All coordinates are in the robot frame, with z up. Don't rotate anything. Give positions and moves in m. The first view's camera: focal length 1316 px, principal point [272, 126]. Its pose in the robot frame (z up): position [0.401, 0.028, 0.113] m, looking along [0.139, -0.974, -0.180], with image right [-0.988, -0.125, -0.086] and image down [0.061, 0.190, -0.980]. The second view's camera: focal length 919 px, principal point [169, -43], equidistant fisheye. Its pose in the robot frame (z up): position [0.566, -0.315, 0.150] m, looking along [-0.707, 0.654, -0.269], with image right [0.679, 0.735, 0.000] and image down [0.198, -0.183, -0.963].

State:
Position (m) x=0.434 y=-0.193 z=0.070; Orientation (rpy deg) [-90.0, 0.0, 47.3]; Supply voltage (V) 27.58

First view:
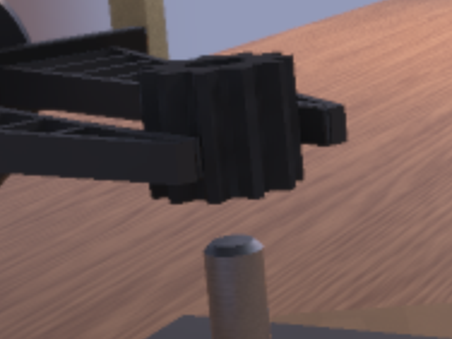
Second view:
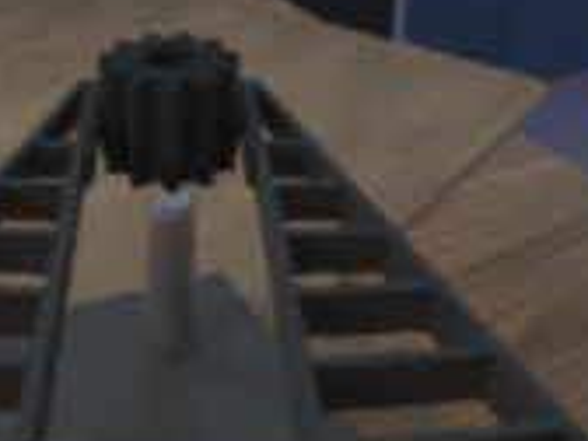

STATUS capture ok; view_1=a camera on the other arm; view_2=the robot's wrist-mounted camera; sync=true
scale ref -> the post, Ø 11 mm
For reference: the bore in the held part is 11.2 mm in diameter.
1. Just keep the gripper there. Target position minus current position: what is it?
x=0.000 y=0.000 z=0.000
